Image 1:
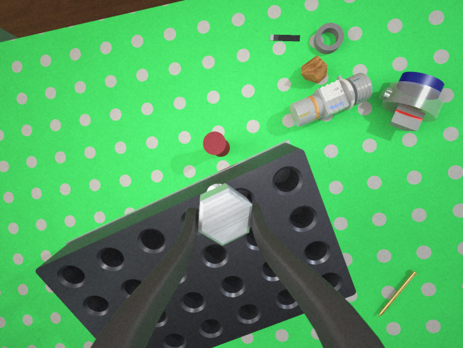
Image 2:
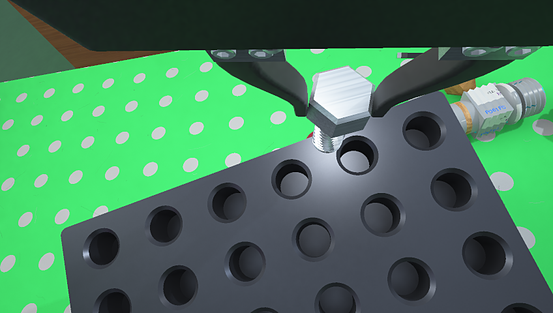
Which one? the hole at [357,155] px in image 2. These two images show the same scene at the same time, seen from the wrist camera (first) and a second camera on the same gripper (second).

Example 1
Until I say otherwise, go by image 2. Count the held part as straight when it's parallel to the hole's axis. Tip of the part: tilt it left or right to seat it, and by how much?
Right by 7°
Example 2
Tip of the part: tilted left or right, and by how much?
Left by 7°
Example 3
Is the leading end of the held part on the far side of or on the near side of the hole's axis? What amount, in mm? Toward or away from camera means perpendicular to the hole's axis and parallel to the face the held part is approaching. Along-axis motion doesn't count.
Far side, 5 mm
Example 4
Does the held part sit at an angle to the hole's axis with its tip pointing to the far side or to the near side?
Near side
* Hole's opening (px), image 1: (240,202)
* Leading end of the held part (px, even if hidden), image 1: (217,194)
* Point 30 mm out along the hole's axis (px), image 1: (243,223)
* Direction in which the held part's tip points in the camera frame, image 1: [-0.16, -0.15, 0.98]
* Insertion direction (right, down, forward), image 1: [-0.02, -0.27, 0.96]
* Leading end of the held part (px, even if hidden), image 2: (326,139)
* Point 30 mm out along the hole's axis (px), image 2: (363,136)
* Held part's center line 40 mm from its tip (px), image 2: (340,100)
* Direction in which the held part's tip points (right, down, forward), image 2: [0.00, 0.37, 0.93]
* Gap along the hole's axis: 1 mm
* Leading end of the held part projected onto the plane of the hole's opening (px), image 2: (326,140)
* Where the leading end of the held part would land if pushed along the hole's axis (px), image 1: (217,193)
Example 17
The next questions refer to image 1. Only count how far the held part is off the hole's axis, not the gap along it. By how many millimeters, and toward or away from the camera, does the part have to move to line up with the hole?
7 mm away from the camera.
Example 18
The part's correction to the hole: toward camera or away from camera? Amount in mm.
Away from camera, 7 mm.
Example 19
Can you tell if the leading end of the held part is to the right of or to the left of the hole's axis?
Left
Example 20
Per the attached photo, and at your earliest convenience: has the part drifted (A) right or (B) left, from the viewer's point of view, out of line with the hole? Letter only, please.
B
